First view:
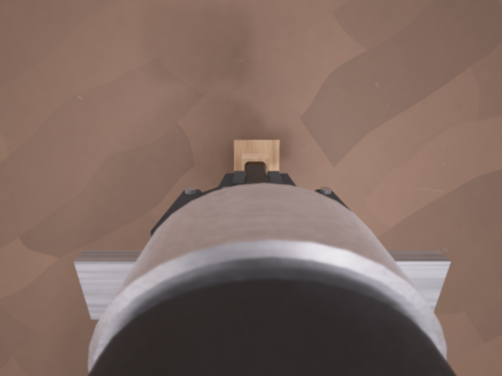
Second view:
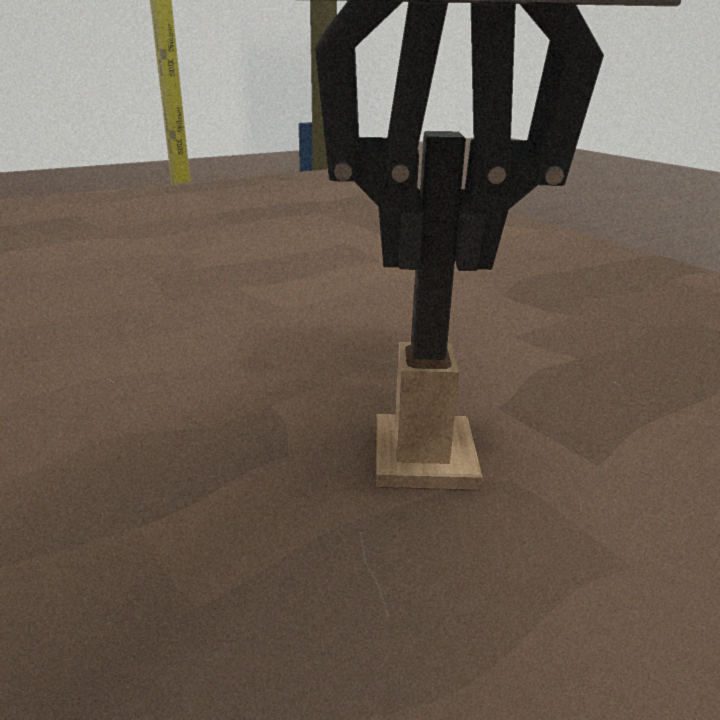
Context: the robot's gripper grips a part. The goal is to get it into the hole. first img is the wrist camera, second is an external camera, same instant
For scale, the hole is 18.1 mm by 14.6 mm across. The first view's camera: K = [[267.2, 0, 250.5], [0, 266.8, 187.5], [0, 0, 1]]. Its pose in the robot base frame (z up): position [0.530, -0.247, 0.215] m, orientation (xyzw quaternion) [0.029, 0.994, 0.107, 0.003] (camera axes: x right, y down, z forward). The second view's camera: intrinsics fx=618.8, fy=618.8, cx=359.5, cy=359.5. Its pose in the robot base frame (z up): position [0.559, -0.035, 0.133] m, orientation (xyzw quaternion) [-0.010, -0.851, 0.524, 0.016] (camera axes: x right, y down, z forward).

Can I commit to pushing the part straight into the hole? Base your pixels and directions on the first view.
Yes. It's lined up and straight, so guide it straight in.

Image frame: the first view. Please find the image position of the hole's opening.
[255, 175]

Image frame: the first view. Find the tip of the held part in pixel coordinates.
[255, 175]

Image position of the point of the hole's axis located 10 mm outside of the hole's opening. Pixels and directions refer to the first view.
[255, 177]

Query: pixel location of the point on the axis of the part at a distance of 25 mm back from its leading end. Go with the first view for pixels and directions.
[256, 182]

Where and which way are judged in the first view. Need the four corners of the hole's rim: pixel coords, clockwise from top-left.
[244, 161], [266, 161], [266, 188], [244, 188]

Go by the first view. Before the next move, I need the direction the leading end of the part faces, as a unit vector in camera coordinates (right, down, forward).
[0.00, -0.21, 0.98]

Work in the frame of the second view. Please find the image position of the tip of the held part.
[428, 350]

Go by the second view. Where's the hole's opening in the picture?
[427, 356]

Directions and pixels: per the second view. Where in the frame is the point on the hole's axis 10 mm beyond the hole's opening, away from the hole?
[429, 328]

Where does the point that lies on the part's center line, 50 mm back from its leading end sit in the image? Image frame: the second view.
[439, 197]

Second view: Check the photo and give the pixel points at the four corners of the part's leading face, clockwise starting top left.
[411, 341], [441, 342], [445, 359], [414, 359]

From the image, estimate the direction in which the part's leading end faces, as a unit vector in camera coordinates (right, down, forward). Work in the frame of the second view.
[-0.02, 0.89, 0.45]

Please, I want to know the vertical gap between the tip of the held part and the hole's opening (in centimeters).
0.21 cm

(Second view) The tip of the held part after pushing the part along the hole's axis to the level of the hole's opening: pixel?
[427, 356]

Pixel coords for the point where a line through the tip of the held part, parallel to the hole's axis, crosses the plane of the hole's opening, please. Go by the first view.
[255, 174]

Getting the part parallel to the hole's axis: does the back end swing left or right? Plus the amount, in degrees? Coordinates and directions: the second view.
0°
